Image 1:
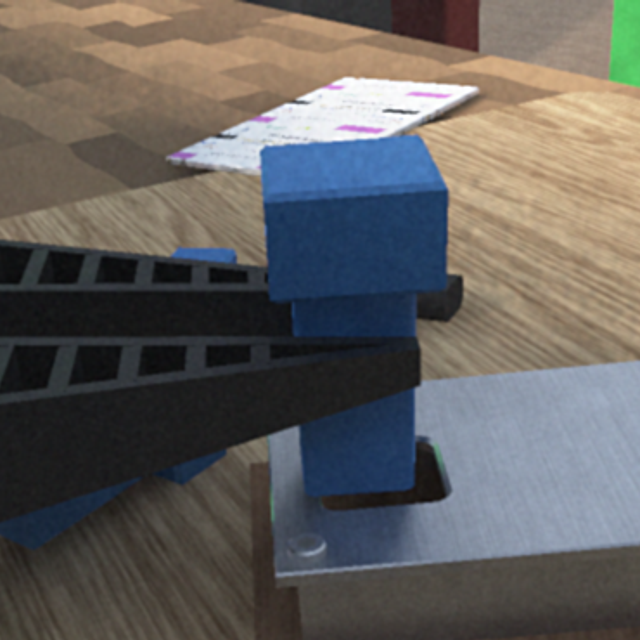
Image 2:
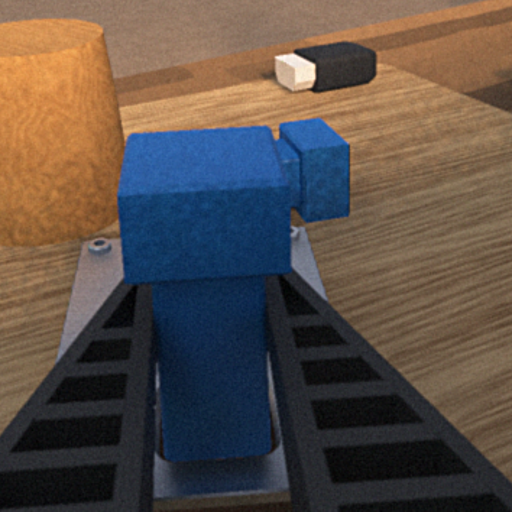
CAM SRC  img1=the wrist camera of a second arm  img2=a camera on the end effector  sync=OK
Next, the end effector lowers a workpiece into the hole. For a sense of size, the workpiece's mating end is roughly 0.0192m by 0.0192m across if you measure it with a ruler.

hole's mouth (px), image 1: (379, 471)
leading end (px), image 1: (355, 466)
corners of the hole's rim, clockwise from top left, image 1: (315, 446), (431, 436), (450, 498), (323, 510)
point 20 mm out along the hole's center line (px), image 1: (375, 371)
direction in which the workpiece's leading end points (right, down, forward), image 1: [0.07, 0.84, 0.54]
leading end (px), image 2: (216, 424)
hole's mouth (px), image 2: (215, 414)
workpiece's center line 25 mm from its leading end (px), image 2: (209, 307)
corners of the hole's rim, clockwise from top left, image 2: (160, 381), (266, 374), (278, 451), (158, 460)
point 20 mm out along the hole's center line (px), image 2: (210, 325)
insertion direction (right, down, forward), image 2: [0.04, 0.95, 0.30]
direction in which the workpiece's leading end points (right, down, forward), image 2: [0.05, 0.96, 0.27]
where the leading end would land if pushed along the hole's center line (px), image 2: (216, 430)
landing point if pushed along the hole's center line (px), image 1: (355, 473)

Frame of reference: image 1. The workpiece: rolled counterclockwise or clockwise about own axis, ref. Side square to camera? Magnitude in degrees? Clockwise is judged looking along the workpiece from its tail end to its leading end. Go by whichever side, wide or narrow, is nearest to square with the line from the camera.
4.5° counterclockwise

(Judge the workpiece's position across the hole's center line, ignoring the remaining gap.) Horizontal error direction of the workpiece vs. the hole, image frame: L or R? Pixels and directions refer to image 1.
L
